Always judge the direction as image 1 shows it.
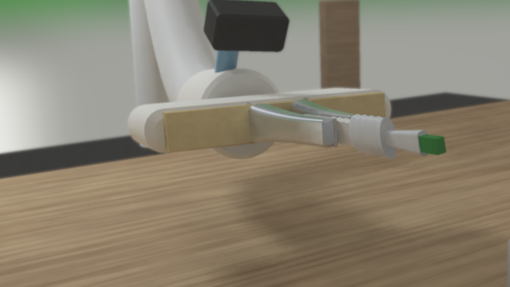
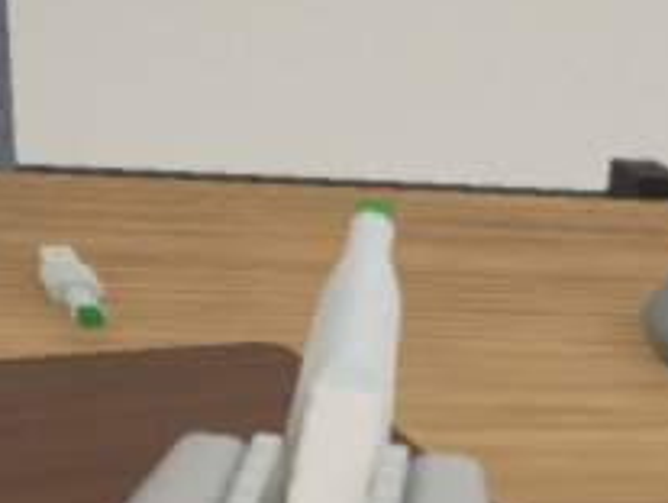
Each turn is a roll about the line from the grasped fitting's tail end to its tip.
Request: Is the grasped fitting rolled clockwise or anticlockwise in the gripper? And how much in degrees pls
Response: anticlockwise, 8 degrees

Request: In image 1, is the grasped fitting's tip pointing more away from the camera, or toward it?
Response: toward
